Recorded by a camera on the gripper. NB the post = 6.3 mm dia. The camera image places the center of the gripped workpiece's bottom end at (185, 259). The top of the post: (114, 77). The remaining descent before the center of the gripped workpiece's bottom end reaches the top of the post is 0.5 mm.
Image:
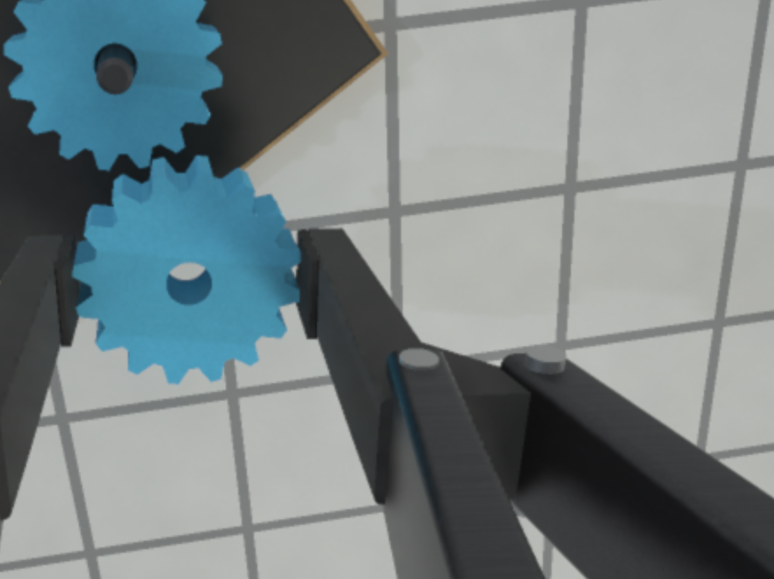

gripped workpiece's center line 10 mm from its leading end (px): (188, 280)
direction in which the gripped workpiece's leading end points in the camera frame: [-0.09, -0.38, 0.92]
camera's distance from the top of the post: 14.9 cm
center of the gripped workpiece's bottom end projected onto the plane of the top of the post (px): (185, 259)
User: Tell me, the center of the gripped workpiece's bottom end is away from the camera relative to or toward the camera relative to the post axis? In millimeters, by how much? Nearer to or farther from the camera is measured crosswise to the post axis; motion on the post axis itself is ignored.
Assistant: away, 34.9 mm
